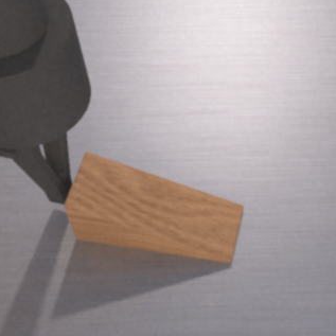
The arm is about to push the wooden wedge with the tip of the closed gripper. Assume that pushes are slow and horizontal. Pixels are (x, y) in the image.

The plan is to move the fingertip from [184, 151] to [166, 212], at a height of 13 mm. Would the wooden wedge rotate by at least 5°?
Yes
